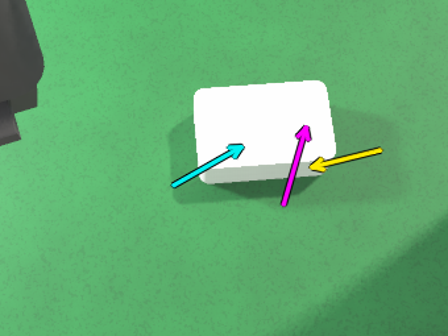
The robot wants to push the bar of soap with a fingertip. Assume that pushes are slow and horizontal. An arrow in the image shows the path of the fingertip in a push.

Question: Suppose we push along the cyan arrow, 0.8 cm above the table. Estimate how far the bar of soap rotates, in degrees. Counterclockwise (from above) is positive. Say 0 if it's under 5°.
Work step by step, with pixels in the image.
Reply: The push goes from (173, 185) to (241, 146).
In the image, it goes mostly right.
The center of mass is at (262, 132). Projected to the push's height, it's at (261, 136).
The push's line passes through the center of mass.
Pushing right, through the center of mass, slides it with almost no turn.
Answer: 0
